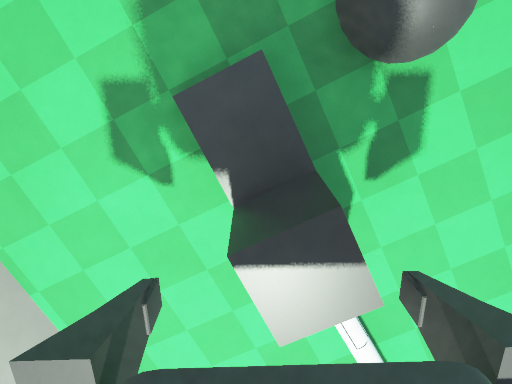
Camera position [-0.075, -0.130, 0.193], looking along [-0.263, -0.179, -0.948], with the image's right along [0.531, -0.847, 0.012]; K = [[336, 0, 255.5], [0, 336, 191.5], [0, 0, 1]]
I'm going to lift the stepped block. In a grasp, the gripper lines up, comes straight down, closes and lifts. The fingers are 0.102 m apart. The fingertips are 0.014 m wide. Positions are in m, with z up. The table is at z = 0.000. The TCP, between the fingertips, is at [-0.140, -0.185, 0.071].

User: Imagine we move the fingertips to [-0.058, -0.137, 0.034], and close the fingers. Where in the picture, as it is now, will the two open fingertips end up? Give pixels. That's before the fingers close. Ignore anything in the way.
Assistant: [169, 58] and [400, 52]

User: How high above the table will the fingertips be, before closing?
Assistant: 0.034 m

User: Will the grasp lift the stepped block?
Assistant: No.

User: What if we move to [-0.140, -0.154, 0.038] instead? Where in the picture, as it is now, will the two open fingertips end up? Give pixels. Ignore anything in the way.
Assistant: [121, 223] and [324, 218]

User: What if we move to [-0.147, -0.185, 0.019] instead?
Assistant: [177, 247] and [354, 242]
